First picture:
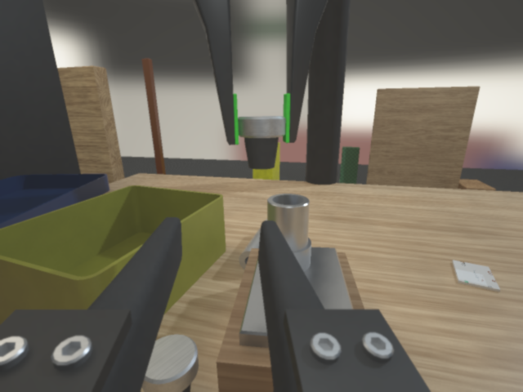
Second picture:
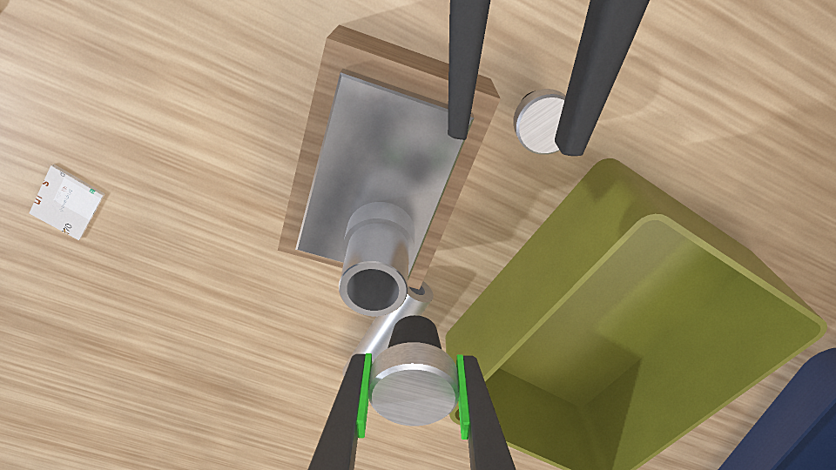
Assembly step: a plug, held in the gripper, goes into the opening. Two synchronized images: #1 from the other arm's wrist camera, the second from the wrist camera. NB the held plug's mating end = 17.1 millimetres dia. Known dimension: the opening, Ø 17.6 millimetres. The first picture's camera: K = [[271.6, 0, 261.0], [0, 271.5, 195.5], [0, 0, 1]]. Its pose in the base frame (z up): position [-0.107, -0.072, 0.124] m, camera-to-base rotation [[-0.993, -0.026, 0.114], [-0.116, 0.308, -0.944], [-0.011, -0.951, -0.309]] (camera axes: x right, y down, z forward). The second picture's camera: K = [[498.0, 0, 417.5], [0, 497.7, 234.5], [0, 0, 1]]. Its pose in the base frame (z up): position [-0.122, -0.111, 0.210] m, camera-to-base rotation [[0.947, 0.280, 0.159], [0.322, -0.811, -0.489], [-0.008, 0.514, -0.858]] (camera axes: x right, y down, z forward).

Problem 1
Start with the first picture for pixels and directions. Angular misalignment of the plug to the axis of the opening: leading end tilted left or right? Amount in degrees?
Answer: 0°

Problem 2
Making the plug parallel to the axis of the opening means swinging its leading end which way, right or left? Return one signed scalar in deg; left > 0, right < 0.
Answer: 0

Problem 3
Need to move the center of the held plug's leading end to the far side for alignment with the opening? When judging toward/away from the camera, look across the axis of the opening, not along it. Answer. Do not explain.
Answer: Yes

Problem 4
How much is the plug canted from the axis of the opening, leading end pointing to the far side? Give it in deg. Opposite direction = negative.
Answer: -1
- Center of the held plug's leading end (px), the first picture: [261, 166]
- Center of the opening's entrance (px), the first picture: [288, 199]
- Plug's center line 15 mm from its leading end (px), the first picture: [261, 137]
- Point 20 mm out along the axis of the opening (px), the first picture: [289, 163]
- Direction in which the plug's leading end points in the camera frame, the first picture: [0.01, 0.96, 0.29]
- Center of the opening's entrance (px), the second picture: [372, 290]
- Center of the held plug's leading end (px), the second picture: [415, 332]
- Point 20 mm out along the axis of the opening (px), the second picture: [367, 330]
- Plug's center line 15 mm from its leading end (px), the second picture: [414, 369]
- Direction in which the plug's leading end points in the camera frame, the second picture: [0.01, -0.53, 0.85]
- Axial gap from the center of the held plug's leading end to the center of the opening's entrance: 18.7 mm
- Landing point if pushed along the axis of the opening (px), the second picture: [415, 294]
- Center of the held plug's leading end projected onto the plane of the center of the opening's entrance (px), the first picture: [262, 200]

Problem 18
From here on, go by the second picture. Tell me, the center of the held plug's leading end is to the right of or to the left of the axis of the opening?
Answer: Right
